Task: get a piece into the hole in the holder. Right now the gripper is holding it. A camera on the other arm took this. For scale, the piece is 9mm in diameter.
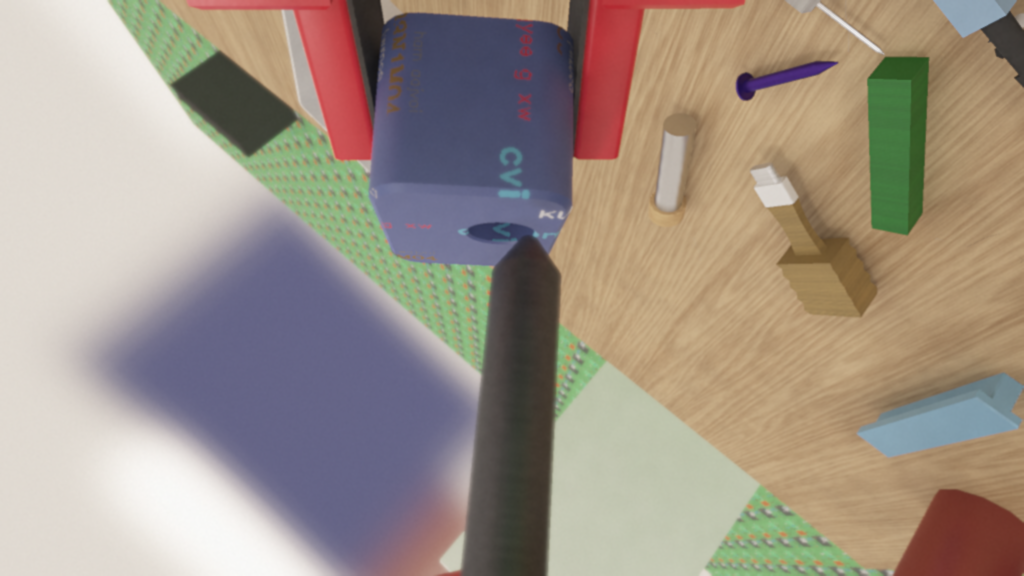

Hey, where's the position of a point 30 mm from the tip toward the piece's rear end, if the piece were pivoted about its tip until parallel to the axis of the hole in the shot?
(523, 476)
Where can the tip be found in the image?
(529, 239)
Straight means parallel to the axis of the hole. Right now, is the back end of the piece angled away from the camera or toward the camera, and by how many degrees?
Toward the camera, 14 degrees
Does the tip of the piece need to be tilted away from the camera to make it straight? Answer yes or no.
no
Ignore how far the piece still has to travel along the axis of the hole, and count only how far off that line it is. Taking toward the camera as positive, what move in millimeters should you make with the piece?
-15.0 mm
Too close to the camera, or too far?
Too close.
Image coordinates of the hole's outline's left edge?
(467, 233)
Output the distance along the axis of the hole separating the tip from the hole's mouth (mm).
5.5 mm
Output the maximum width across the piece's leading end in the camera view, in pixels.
18 px
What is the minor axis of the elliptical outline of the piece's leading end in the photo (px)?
9 px
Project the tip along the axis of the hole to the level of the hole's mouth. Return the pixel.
(530, 200)
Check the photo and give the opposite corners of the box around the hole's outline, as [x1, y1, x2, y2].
[467, 223, 534, 243]
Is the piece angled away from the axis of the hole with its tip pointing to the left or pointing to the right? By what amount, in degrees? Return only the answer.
Right, 3 degrees
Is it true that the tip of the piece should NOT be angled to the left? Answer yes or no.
no
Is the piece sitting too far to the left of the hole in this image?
No
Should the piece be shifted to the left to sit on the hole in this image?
Yes
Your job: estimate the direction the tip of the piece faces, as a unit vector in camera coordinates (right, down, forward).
[0.08, -0.89, 0.45]
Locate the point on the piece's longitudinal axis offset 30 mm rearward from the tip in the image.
(511, 472)
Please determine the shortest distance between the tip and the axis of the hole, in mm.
15.5 mm
